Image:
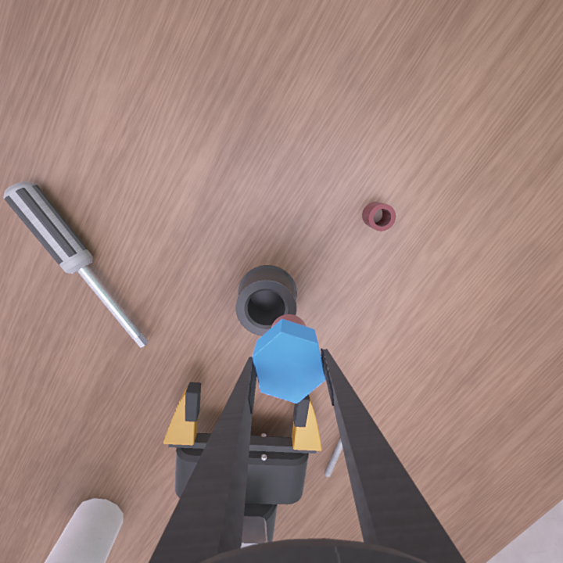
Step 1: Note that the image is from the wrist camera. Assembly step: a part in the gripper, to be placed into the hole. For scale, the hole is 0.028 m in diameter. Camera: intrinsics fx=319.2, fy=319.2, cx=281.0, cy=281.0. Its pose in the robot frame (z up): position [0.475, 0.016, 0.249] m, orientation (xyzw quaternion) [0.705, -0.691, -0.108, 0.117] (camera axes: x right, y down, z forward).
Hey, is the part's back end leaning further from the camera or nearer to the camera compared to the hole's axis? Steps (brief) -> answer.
Tip at (289, 332)
50 mm back along its center line: (289, 359)
If it were straight, that would be at (291, 373)
The difference has a component of 12.9 px nearer to the camera
At about 1.55 px/mm, that's 12.9 / 1.55 = 8.3 mm
Its back end leans asin(8.3 / 50) = 10° that way, so its tip points further from the camera
Answer: nearer

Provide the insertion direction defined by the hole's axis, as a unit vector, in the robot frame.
[0.00, 0.00, -1.00]

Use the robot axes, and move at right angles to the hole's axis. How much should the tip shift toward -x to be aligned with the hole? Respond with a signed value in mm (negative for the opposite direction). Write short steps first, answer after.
Move to the right ≈ -16.5 mm, along [0.01, -1.00, 0.00]
Move further from the camera ≈ -12.6 mm, along [-1.00, -0.01, 0.00]
x: -16.5 × 0.01 + -12.6 × -1.0 = 12.4 mm
Answer: -12.4

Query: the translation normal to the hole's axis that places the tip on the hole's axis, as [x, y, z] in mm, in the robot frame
[12.4, 16.7, 0.0]

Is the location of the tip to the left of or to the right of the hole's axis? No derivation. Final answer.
right

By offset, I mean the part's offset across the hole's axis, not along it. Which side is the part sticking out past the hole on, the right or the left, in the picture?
right

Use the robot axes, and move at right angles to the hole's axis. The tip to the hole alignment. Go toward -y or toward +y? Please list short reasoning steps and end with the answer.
Move to the right ≈ -16.5 mm, along [0.01, -1.00, 0.00]
Move further from the camera ≈ -12.6 mm, along [-1.00, -0.01, 0.00]
y: -16.5 × -1.0 + -12.6 × -0.01 = 16.6 mm
Answer: +y

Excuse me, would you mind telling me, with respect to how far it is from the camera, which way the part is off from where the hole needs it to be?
Too far from the camera

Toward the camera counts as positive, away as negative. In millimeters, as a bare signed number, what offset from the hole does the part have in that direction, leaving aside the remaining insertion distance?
-12.6

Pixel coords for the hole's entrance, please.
(266, 309)

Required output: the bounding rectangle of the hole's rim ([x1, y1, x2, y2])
[247, 291, 285, 326]

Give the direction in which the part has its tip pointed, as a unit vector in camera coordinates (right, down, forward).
[0.02, -0.15, 0.99]

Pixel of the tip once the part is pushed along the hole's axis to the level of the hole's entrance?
(288, 325)
